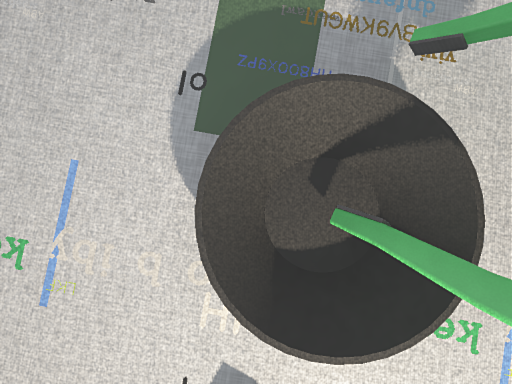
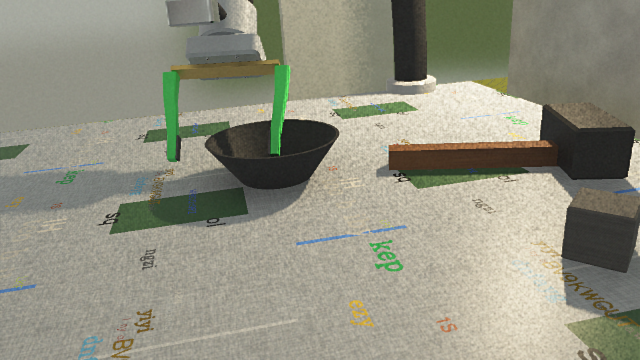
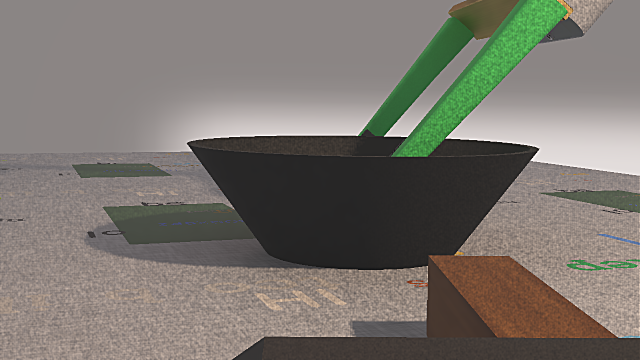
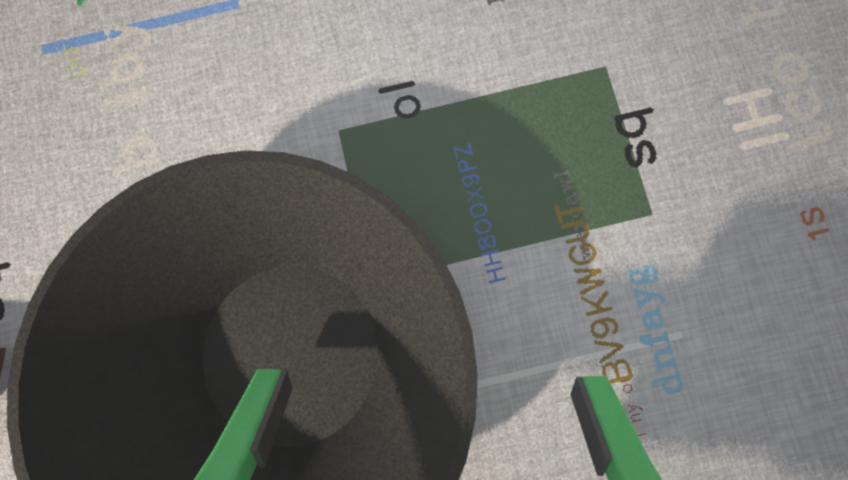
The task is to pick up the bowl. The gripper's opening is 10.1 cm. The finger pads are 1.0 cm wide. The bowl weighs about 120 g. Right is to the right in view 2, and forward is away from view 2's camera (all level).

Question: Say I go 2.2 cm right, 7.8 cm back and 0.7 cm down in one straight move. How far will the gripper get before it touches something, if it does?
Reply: About 4.9 cm
